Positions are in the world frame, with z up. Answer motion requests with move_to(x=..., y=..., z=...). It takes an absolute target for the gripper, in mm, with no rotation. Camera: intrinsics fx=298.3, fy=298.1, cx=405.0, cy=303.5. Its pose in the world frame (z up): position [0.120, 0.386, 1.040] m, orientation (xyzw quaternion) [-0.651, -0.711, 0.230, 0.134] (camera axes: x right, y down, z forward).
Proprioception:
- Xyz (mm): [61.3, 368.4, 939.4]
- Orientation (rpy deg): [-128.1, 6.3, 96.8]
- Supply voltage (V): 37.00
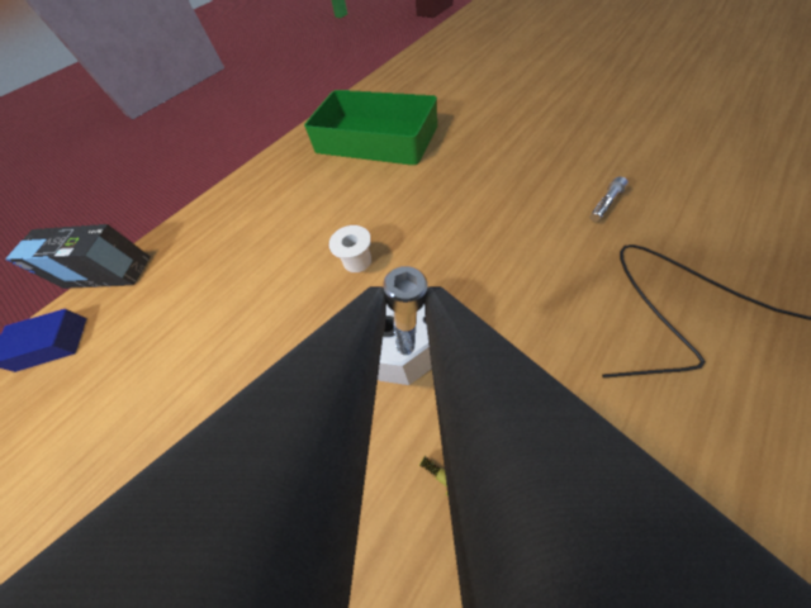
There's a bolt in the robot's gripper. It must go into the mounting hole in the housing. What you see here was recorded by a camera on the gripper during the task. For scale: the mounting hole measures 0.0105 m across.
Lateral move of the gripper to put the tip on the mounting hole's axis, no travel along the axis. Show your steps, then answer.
Now at [61.3, 368.4, 939.4]
Move by [-28.6, -19.7, 0.0]
x: 61.3 - 28.6 = 32.7
y: 368.4 - 19.7 = 348.7
z: 939.4 + 0.0 = 939.4
=> move_to(x=32.7, y=348.7, z=939.4)

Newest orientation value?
[-128.1, 6.3, 96.8]
